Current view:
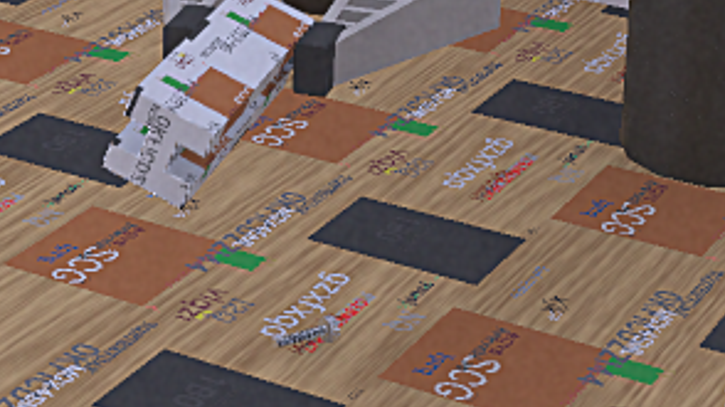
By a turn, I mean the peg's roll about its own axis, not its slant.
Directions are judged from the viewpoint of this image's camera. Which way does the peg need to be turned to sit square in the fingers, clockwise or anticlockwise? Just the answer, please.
Anticlockwise

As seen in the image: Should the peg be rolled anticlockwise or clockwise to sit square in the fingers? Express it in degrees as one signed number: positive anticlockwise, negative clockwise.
21

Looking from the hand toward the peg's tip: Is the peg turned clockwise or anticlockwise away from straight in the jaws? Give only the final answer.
Anticlockwise

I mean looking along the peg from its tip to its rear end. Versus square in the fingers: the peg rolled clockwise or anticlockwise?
Clockwise
